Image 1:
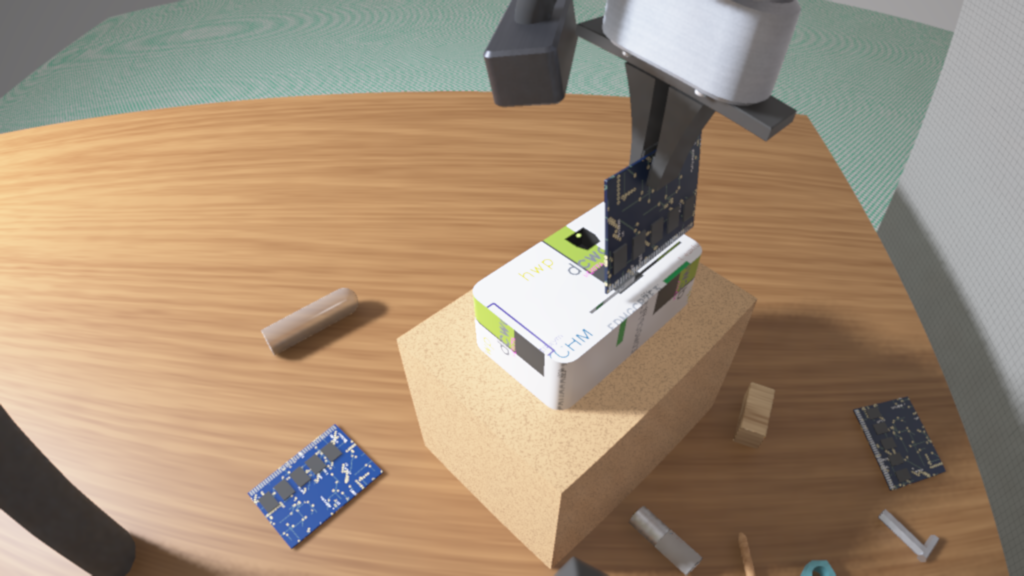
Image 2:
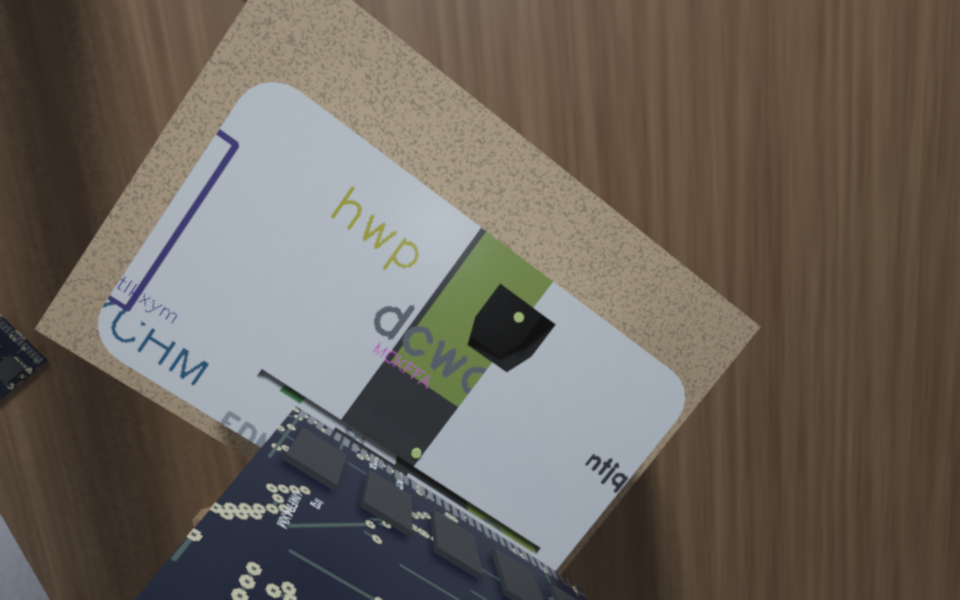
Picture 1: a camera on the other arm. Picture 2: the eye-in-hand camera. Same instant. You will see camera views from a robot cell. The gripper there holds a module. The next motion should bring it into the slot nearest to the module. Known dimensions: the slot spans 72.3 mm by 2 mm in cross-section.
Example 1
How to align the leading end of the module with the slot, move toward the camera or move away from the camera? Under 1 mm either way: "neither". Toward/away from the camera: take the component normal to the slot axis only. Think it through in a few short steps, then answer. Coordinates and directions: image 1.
Image 1: leading end at (652, 257), slot at (639, 274)
Image 2: leading end at (443, 503), slot at (406, 466)
Let g be the gap along the axis, d the offset away from image 1's camera, and s the offset to the right in image 1
s ≈ 4.9 mm
In image 1 it looks 9.4 mm out along the axis: 0.73 g + 0.68 d - 0.01 s = 9.4
In image 2 it looks 8.7 mm across the axis (right is positive): 1.0 d + 0.04 s = 8.7
Solving: g = 5.0 mm, d = 8.5 mm
Final answer: Toward
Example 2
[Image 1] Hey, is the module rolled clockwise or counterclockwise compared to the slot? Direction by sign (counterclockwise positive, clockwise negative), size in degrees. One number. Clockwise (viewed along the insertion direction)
0
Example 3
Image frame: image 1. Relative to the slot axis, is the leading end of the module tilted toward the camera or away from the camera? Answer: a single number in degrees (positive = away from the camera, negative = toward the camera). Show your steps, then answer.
Leading end at (652, 257)
30 mm back along its center line: (655, 206)
If it were straight, that would be at (662, 209)
The difference has a component of 2.4 px away from the camera
At about 1.28 px/mm, that's 2.4 / 1.28 = 1.9 mm
Its back end leans asin(1.9 / 30) = 4° that way, so its leading end points toward the camera
Final answer: -4
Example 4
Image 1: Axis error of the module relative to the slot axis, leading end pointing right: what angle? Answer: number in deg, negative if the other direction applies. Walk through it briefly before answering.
Leading end at (652, 257)
30 mm back along its center line: (655, 206)
If it were straight, that would be at (662, 209)
The difference has a component of 6.9 px left
At about 2.17 px/mm, that's 6.9 / 2.17 = 3.2 mm
Its back end leans asin(3.2 / 30) = 6° that way, so its leading end points right
Final answer: 6
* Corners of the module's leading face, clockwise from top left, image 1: (606, 292), (689, 227), (692, 228), (609, 293)
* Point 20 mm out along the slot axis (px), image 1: (644, 243)
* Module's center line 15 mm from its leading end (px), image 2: (450, 545)
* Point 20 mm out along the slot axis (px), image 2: (397, 524)
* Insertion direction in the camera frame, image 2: [-0.07, -0.15, 0.99]
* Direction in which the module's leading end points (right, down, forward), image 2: [-0.14, -0.06, 0.99]
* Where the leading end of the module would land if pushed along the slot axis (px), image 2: (443, 490)
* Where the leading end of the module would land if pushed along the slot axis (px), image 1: (651, 265)
